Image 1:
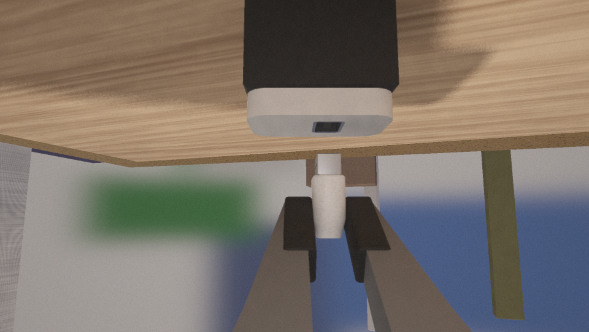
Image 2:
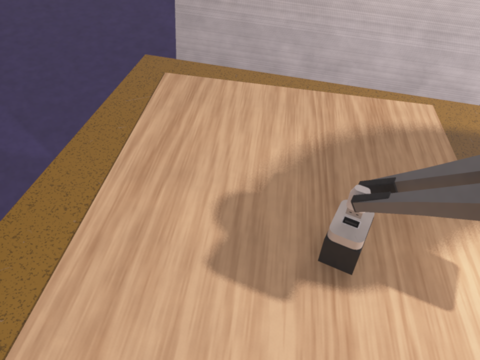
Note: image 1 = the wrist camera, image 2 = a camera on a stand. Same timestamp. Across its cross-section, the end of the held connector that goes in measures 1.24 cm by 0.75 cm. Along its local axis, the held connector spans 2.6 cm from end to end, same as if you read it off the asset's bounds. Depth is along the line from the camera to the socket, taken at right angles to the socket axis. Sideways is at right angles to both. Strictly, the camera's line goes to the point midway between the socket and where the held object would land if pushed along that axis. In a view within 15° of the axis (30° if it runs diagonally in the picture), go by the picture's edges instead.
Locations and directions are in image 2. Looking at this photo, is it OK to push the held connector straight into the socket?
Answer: Yes. It's lined up and straight, so slide it straight in.
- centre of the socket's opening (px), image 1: [327, 127]
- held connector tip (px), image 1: [327, 156]
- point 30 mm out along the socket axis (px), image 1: [328, 218]
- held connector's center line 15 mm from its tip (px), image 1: [328, 202]
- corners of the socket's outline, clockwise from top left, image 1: [316, 122], [342, 122], [337, 131], [314, 131]
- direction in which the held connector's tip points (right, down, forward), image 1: [0.00, -0.99, 0.14]
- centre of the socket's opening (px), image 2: [351, 222]
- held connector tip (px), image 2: [354, 213]
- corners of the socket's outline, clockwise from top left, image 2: [344, 216], [360, 222], [357, 228], [342, 222]
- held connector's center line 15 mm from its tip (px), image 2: [358, 199]
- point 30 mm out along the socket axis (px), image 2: [360, 195]
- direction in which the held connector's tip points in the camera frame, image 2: [-0.07, 0.76, 0.64]
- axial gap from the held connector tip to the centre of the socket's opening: 9.8 mm
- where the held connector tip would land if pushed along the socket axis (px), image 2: [351, 222]
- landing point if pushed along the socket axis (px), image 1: [327, 127]
